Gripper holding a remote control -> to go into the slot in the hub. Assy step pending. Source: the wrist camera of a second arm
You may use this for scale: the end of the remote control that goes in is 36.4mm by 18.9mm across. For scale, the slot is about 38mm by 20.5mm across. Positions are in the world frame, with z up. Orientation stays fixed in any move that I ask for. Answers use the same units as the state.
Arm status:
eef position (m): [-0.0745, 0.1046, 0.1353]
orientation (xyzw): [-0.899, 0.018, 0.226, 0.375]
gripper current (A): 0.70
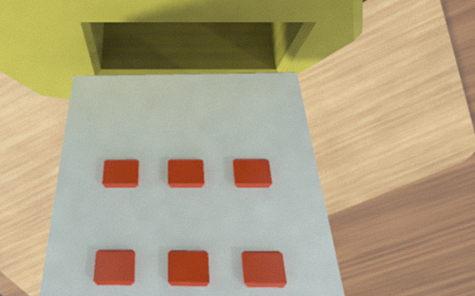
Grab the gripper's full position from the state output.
[-0.0745, 0.1046, 0.1353]
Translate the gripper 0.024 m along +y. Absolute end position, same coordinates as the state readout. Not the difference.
[-0.0745, 0.1286, 0.1353]
